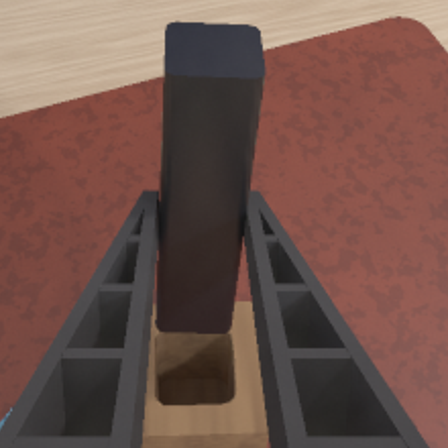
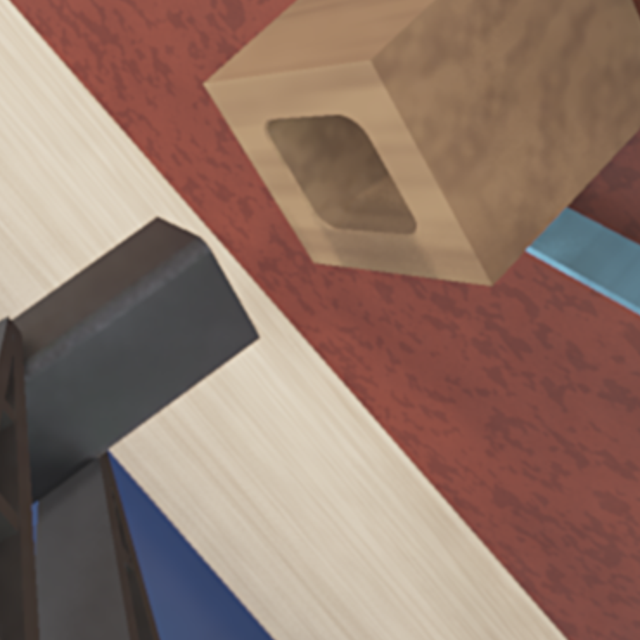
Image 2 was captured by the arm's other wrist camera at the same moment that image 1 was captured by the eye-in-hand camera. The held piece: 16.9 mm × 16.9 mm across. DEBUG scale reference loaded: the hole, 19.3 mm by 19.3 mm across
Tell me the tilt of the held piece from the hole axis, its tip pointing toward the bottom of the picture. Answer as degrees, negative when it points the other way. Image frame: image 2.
8
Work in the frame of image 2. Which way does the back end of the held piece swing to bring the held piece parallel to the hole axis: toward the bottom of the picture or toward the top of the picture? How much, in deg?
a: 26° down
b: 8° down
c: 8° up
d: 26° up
b
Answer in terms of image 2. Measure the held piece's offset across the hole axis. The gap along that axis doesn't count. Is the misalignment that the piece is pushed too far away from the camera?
Yes
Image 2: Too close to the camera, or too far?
Too far.
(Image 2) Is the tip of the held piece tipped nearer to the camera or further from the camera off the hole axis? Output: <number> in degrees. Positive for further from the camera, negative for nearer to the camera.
-8
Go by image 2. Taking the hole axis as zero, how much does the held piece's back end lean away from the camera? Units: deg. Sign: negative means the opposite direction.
8
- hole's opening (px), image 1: [194, 365]
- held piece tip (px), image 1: [193, 302]
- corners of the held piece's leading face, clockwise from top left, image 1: [157, 272], [228, 275], [232, 334], [154, 332]
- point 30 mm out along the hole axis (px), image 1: [194, 306]
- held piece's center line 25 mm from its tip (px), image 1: [199, 224]
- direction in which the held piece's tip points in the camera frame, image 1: [-0.05, 0.77, 0.64]
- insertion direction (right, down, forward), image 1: [0.00, 0.64, 0.77]
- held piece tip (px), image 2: [206, 276]
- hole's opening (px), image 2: [337, 177]
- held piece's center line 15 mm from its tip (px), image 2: [115, 341]
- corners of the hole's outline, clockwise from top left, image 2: [258, 121], [354, 115], [423, 237], [323, 229]
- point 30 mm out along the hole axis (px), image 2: [183, 327]
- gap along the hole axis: 21.0 mm
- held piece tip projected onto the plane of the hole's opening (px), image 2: [309, 177]
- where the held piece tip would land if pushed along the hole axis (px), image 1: [193, 343]
